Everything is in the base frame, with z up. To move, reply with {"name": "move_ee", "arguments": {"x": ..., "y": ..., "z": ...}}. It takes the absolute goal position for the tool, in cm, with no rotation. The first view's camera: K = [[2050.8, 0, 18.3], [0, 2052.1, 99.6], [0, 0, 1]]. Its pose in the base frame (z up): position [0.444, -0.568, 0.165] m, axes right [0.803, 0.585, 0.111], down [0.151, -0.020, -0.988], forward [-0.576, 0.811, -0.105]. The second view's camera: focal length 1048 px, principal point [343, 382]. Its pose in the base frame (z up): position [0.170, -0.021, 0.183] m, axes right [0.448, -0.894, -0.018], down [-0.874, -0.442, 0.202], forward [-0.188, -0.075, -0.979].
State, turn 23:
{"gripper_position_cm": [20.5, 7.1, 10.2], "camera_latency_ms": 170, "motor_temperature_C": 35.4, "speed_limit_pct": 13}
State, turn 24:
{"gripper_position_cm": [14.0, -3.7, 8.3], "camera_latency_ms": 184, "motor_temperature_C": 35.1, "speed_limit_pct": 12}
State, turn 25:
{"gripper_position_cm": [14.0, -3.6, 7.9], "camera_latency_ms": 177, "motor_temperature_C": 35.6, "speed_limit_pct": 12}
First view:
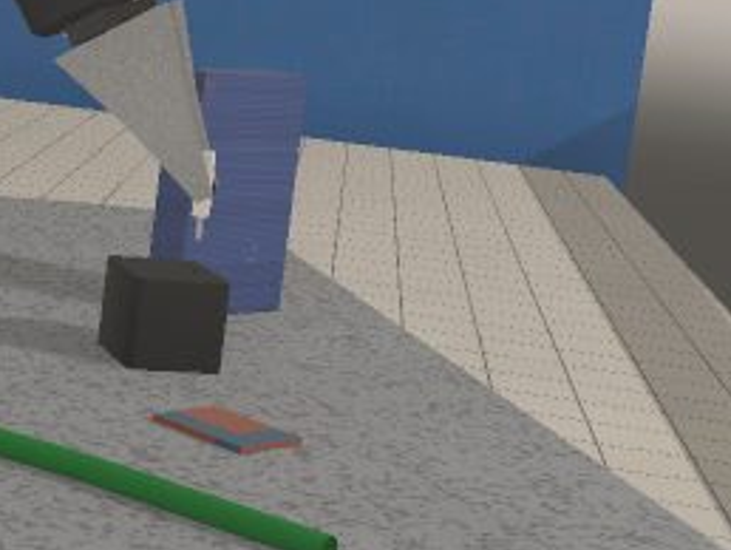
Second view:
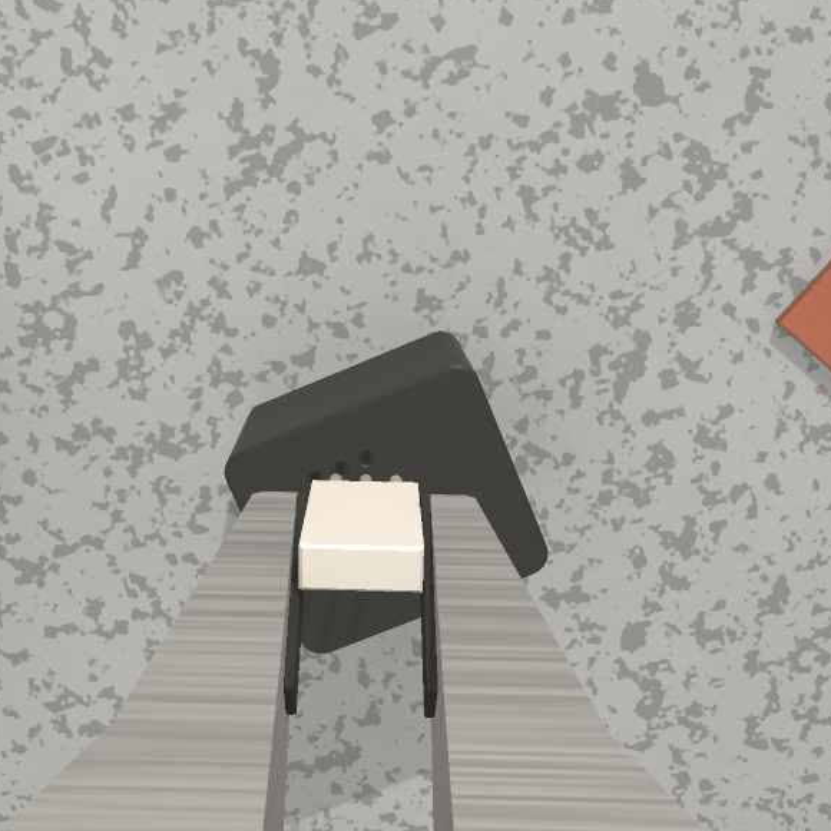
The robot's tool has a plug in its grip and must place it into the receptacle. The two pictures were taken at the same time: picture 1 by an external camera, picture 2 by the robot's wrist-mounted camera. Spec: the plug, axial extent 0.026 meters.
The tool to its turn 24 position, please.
{"name": "move_ee", "arguments": {"x": 14.0, "y": -3.7, "z": 8.3}}

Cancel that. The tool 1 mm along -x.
{"name": "move_ee", "arguments": {"x": 13.9, "y": -3.6, "z": 7.9}}

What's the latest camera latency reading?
177 ms
